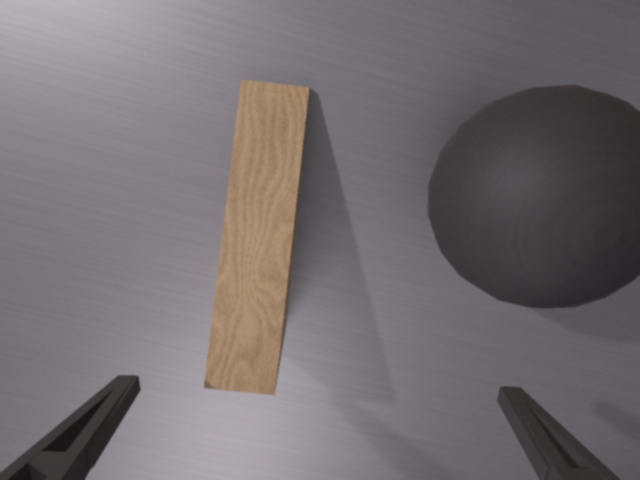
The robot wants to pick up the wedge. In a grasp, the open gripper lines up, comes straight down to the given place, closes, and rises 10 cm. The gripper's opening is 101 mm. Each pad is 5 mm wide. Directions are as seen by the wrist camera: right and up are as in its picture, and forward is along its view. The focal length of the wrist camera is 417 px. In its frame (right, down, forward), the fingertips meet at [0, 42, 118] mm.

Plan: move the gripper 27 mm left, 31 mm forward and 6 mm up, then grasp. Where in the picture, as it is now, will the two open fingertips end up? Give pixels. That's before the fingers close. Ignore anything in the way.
[102, 337] and [384, 345]

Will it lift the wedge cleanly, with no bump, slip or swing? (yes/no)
yes

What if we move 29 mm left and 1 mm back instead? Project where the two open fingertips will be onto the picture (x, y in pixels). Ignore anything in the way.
[35, 383] and [394, 394]

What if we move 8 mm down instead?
[140, 412] and [497, 423]

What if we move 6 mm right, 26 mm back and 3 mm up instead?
[114, 409] and [576, 423]
